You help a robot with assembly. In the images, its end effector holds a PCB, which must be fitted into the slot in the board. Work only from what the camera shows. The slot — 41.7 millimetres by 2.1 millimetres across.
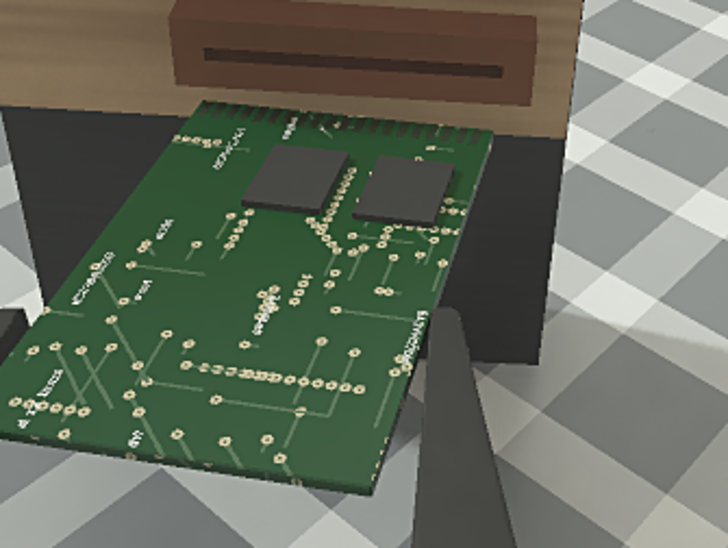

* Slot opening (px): (354, 63)
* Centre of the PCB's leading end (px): (346, 119)
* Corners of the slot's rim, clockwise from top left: (203, 47), (503, 66), (502, 78), (204, 60)
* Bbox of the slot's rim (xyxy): [203, 47, 503, 78]
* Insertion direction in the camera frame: [0.00, -0.57, 0.82]
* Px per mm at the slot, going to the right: 7.2
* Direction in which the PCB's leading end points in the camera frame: [0.18, -0.55, 0.81]
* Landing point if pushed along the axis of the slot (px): (352, 90)
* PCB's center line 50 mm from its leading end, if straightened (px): (288, 397)
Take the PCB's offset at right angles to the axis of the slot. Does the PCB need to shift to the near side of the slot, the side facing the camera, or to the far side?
near
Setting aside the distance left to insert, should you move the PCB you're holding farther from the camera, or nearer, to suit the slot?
Nearer
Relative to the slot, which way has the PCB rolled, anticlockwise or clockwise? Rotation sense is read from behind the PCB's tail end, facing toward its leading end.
Anticlockwise
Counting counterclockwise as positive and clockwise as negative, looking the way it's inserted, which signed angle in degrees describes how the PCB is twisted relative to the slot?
4°
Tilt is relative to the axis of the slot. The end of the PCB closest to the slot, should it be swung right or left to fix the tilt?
It should be swung left.
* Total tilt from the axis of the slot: 10 deg
